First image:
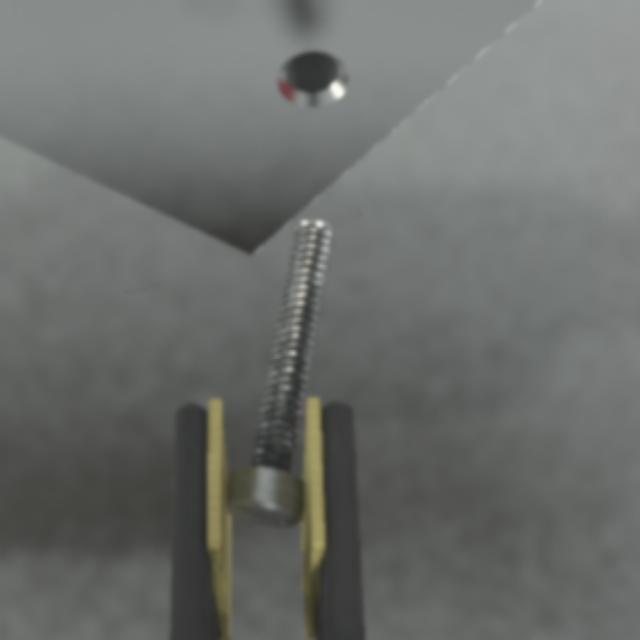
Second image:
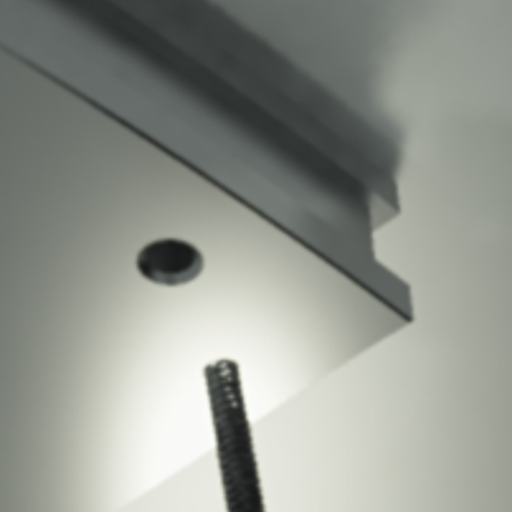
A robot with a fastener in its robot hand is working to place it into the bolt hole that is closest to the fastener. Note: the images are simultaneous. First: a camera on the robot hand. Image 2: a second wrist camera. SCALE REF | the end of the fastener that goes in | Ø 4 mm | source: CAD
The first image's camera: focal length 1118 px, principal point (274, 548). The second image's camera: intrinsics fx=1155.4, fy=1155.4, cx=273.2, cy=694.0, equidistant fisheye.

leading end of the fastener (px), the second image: (220, 366)
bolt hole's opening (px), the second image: (170, 262)
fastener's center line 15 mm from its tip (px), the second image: (245, 504)
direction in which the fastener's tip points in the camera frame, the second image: [-0.17, -0.96, 0.20]
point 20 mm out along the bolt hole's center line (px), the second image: (162, 408)
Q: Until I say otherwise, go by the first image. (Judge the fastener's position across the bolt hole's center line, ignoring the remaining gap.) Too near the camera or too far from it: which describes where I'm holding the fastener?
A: Too far from it.
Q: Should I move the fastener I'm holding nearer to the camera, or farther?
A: I should move it nearer.
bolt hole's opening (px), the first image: (312, 79)
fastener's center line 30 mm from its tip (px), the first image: (262, 514)
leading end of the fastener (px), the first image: (315, 229)
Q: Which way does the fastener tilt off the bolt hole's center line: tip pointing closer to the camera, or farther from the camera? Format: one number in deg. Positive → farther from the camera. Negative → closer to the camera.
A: -10
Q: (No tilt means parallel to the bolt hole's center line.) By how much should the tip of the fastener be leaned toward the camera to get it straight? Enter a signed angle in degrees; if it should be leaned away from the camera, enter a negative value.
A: -10°
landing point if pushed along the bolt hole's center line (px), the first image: (311, 121)
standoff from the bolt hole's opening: 14.3 mm
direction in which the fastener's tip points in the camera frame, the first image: [0.17, -0.96, 0.23]
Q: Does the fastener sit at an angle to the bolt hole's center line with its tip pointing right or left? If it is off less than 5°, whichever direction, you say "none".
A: right
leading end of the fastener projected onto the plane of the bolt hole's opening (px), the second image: (222, 265)
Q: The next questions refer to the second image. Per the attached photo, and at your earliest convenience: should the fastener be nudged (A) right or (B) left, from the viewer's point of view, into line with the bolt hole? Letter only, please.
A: B
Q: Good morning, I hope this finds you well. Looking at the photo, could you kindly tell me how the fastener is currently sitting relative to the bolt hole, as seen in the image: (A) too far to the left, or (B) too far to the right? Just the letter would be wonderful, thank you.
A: B
